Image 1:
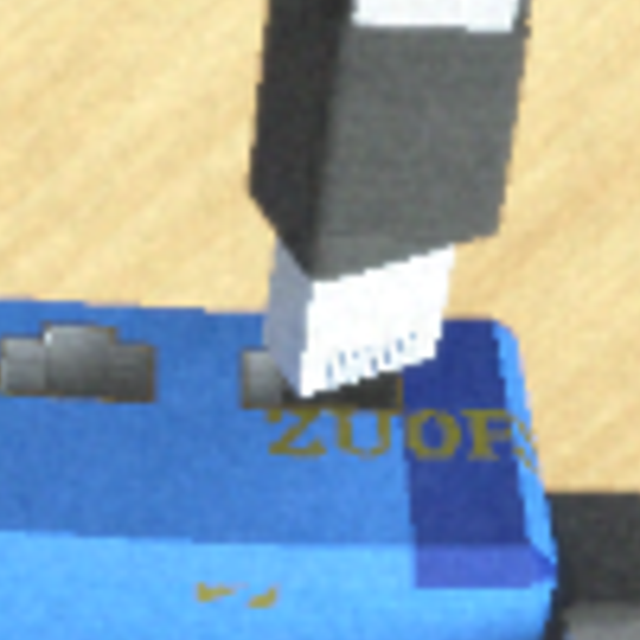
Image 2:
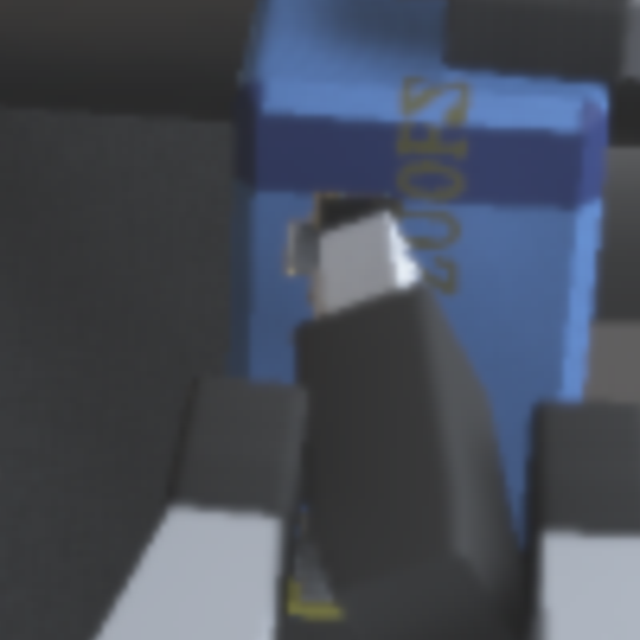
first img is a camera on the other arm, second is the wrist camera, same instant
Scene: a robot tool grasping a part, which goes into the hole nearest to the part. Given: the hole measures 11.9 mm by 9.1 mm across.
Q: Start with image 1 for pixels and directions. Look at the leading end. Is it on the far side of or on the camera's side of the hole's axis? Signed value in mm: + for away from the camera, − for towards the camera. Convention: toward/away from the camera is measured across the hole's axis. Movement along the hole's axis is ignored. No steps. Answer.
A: -2.2
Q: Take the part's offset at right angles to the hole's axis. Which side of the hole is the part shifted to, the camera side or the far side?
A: The camera side, 2.2 mm.
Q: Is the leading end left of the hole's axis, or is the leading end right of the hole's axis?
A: Right
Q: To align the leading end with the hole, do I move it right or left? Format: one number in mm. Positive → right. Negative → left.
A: -1.7
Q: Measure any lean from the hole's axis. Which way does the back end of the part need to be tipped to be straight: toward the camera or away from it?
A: The back end needs to be tipped away from the camera.
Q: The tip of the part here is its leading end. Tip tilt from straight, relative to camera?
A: 7° away from the camera.
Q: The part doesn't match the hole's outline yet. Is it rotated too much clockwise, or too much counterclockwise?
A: It's rotated too much counterclockwise.
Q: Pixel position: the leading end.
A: (347, 351)
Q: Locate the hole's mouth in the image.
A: (321, 380)
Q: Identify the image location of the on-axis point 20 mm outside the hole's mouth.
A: (344, 183)
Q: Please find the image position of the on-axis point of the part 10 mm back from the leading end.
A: (360, 261)
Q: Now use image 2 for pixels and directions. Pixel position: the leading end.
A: (378, 270)
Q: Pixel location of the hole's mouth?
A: (353, 251)
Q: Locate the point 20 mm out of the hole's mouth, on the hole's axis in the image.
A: (340, 374)
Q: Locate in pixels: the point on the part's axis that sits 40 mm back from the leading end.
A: (417, 546)
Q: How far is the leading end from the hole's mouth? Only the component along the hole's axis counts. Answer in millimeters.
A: 5.2 mm
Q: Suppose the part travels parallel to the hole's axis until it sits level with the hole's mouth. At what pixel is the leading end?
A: (380, 240)
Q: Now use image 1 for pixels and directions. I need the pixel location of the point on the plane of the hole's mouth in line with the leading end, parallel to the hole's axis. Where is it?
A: (341, 400)
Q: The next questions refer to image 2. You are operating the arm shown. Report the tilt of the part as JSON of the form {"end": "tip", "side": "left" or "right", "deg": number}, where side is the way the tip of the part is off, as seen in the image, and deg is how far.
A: {"end": "tip", "side": "left", "deg": 7}
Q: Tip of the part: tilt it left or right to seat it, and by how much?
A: Right by 7°
